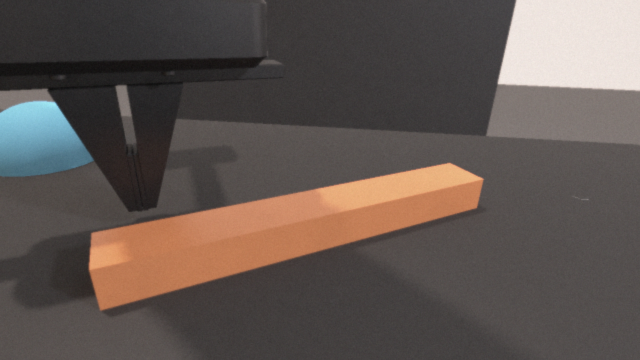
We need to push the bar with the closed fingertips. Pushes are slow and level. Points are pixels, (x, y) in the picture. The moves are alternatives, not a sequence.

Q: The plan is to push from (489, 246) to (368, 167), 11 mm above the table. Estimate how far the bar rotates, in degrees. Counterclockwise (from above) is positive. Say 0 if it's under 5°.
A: 30

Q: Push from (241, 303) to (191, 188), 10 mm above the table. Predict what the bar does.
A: It slides, and turns clockwise by about 35° (seen from above).

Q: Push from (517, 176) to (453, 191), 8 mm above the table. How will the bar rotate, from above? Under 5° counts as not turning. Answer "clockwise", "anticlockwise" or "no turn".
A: no turn

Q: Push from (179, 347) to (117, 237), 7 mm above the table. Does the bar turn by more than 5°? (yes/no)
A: yes

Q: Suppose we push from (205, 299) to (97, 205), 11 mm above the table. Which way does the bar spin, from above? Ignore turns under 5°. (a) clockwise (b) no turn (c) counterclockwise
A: a

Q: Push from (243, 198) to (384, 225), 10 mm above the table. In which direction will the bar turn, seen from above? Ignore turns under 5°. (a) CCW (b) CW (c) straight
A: c
